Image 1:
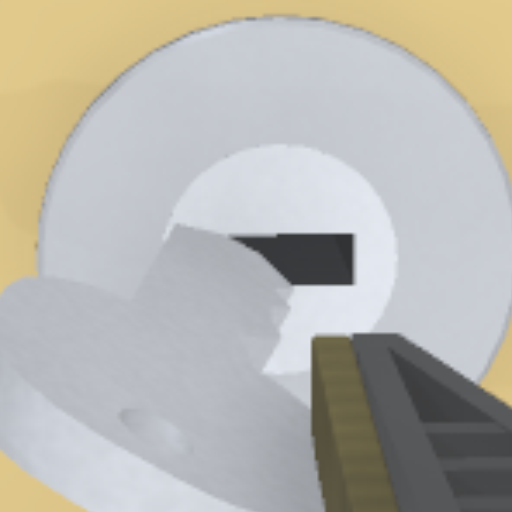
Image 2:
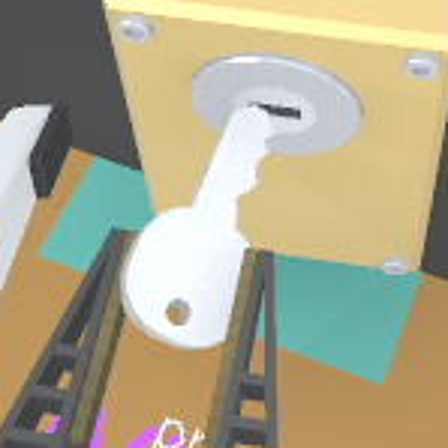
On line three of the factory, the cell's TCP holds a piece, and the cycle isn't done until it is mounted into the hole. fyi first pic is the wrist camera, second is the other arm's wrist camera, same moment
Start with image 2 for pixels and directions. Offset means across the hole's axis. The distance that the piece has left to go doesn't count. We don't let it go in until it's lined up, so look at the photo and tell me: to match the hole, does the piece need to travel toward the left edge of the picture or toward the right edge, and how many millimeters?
Toward the right edge, 2.8 mm
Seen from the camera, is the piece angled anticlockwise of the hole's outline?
No
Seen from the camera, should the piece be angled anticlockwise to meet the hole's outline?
Yes
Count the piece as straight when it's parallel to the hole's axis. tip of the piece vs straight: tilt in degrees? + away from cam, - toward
-5°
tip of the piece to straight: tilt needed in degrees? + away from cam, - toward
+5°
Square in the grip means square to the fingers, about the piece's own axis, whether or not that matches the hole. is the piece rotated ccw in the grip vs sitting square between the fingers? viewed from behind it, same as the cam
no
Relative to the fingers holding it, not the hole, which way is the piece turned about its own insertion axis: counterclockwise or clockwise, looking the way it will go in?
Clockwise
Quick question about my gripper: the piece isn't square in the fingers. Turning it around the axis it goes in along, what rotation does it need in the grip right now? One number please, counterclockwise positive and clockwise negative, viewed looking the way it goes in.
28°
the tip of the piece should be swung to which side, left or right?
left
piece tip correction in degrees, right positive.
-9
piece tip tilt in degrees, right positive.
9
